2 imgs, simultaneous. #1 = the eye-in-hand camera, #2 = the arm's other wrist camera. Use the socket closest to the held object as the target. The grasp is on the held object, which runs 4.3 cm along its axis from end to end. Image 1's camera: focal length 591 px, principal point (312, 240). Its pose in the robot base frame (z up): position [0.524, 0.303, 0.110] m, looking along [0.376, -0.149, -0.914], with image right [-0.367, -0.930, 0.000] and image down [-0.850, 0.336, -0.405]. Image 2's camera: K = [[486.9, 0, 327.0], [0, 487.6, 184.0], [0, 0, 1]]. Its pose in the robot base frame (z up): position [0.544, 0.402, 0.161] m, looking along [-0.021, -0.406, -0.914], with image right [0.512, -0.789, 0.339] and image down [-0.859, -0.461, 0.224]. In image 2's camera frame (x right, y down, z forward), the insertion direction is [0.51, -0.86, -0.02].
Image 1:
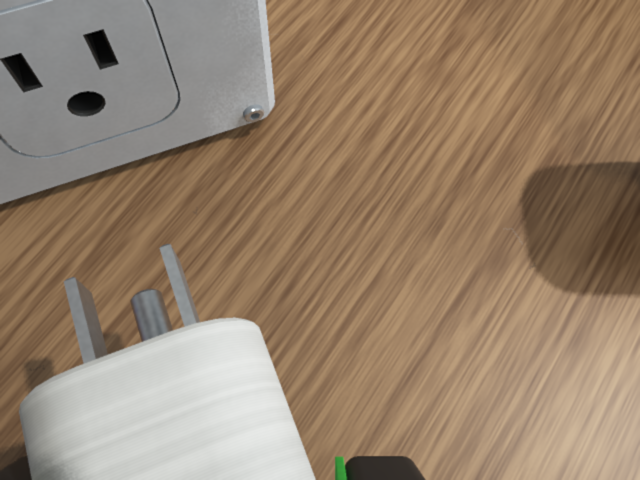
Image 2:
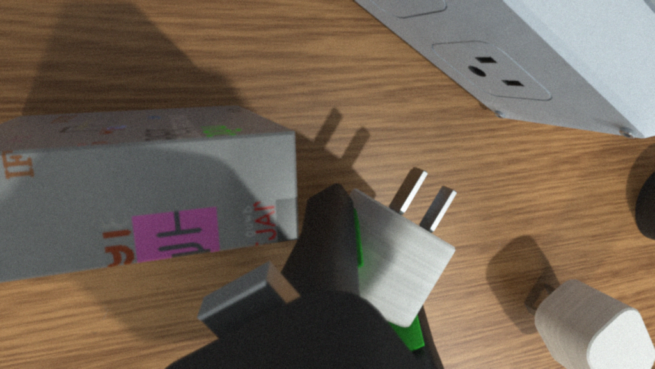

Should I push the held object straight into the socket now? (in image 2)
Yes. It's lined up and straight, so slide it straight in.
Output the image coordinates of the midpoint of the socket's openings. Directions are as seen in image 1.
(74, 82)
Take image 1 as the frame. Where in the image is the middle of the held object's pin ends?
(134, 281)
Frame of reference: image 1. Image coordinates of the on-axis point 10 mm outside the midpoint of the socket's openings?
(87, 129)
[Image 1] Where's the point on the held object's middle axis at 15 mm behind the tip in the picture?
(163, 379)
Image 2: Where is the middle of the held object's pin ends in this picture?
(426, 175)
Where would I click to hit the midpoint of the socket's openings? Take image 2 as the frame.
(488, 71)
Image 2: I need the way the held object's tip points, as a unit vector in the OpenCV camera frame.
[0.51, -0.86, -0.02]
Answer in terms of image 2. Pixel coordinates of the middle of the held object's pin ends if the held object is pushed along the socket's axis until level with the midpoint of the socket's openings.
(488, 72)
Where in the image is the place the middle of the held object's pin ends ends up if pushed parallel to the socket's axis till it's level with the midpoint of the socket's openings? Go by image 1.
(76, 82)
